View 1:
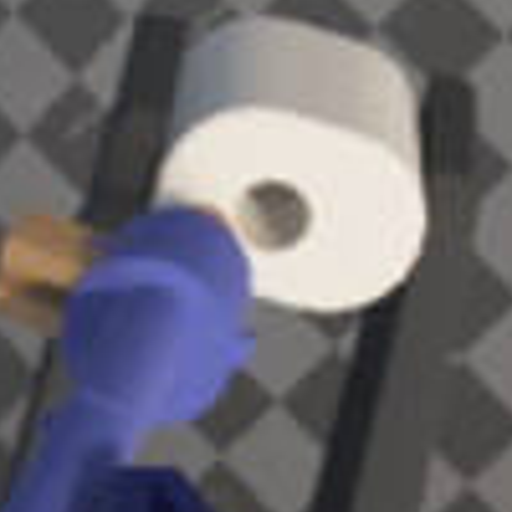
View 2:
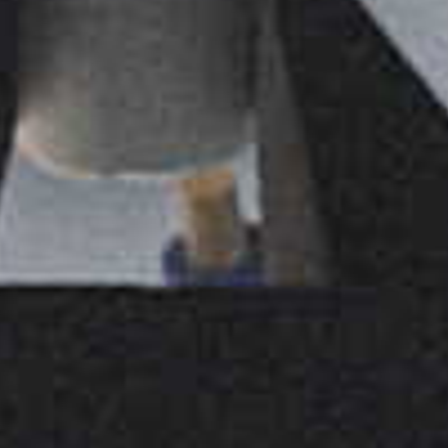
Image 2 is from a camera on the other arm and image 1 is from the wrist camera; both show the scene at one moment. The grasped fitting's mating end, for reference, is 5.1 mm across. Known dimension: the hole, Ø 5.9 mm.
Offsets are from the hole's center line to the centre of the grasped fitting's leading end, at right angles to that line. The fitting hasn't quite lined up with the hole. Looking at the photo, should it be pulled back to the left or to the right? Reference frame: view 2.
It should be pulled back to the left.
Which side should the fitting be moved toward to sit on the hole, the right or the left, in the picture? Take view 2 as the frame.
left
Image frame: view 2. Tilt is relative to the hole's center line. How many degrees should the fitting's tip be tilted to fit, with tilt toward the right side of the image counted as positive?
10°
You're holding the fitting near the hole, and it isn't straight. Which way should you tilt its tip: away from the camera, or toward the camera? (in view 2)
away
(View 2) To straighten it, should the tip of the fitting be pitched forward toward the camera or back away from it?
The tip should be pitched back away from the camera.
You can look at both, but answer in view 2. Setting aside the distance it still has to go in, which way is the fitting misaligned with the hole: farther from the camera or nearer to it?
Nearer
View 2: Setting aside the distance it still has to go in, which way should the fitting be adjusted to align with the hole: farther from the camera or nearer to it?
Farther
